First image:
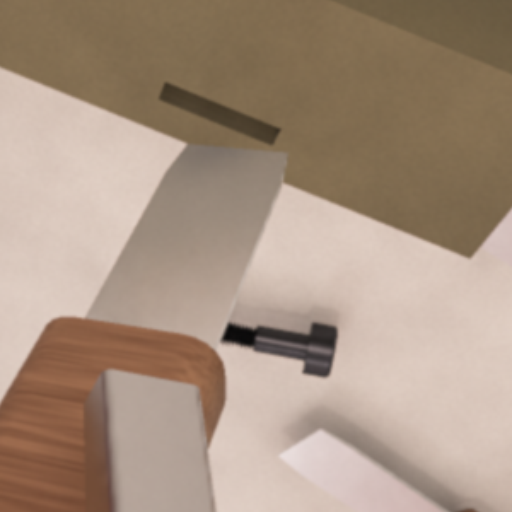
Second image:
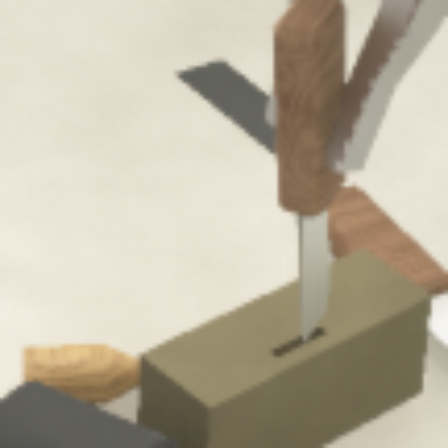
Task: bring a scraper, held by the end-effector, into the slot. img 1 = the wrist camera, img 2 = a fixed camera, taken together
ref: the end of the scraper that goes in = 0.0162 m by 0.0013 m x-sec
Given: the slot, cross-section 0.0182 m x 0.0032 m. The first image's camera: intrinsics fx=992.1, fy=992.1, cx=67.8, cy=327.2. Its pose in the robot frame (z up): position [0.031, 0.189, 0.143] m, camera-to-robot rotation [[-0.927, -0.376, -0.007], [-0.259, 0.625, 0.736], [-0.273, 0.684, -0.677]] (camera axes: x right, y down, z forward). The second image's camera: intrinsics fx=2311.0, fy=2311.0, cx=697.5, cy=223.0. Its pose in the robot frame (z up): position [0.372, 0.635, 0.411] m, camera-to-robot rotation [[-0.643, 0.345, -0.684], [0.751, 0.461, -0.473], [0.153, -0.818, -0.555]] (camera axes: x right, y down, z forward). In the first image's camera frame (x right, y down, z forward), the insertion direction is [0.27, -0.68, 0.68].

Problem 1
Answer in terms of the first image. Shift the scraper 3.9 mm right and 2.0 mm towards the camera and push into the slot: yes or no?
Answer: No. That move goes the wrong way. Swing the scraper's back end 6 degrees right, pivoting on its tip. Turn it 24 degrees clockwise, as seen from its back end. Shift the scraper 3.9 mm left and 2.0 mm towards the camera. Then slide it straight in.
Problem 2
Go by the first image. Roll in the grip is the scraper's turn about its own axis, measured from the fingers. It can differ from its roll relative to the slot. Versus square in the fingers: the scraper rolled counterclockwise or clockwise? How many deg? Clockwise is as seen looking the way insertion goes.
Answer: 27 degrees counterclockwise
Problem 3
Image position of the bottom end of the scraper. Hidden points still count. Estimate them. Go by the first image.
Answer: [236, 150]
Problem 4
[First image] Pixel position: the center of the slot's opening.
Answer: [219, 114]
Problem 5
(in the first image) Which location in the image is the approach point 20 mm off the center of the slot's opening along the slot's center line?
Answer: [193, 195]
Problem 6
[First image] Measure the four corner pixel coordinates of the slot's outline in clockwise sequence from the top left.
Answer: [165, 81], [281, 129], [272, 146], [157, 99]
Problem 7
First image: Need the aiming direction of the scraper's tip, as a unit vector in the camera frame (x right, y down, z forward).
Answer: [0.37, -0.64, 0.67]
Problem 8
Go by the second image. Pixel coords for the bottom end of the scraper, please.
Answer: [315, 325]
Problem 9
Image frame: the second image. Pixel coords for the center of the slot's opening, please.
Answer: [299, 342]
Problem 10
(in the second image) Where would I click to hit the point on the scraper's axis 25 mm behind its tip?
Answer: [313, 254]
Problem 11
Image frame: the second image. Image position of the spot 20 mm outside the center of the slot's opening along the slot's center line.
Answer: [303, 283]
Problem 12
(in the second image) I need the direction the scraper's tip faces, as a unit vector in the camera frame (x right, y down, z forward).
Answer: [-0.09, 0.78, 0.62]
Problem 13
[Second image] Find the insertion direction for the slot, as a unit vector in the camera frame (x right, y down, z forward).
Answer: [-0.15, 0.82, 0.56]
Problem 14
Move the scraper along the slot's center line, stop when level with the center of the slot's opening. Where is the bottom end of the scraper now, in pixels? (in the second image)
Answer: [314, 338]
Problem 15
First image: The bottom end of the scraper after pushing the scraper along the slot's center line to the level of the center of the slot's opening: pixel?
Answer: [241, 132]
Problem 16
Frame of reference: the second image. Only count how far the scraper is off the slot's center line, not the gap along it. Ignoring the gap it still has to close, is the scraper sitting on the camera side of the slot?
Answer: No
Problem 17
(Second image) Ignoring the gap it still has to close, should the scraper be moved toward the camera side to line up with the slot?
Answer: Yes
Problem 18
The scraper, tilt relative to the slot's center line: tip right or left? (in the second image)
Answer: Right
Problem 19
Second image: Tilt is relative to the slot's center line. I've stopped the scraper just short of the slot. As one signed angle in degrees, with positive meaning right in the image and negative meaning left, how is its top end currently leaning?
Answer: -4°
